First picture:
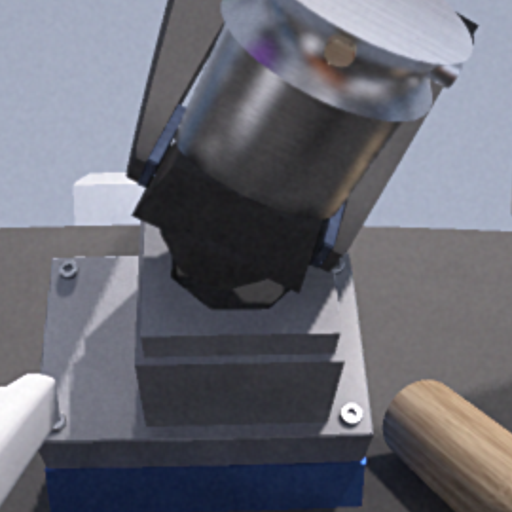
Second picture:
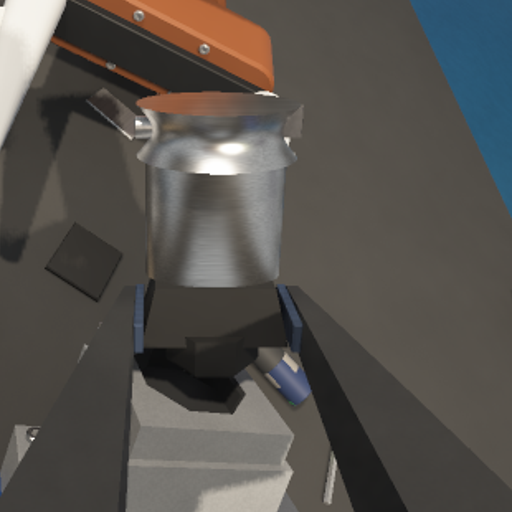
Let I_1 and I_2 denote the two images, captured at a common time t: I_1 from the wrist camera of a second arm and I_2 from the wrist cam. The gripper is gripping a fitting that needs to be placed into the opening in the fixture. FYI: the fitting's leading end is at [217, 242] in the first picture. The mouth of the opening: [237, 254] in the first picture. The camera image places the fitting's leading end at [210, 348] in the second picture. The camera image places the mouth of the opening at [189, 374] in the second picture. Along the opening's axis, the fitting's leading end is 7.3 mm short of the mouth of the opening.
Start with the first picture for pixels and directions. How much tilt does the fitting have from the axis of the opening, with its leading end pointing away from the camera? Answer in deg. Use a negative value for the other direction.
-1.5
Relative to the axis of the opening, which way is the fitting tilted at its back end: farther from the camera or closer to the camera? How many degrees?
farther, 1.5°
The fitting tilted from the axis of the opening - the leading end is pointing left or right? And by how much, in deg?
left, 19.3°
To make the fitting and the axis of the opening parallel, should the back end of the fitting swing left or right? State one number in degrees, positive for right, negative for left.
-19.3
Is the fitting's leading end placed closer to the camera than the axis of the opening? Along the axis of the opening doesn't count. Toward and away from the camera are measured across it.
yes
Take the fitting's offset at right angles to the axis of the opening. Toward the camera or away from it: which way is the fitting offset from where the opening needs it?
Toward
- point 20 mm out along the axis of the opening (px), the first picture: [240, 196]
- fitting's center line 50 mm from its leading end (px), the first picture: [314, 74]
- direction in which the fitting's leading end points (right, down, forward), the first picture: [-0.39, 0.47, 0.79]
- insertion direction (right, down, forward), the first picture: [-0.06, 0.48, 0.88]
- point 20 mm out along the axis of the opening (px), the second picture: [213, 309]
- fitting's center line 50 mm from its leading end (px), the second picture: [215, 178]
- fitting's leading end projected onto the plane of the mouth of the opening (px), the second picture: [201, 371]
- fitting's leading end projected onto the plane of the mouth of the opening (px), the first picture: [217, 262]
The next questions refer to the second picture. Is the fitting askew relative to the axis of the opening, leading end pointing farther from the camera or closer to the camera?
farther
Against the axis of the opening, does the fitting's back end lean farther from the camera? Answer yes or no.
no
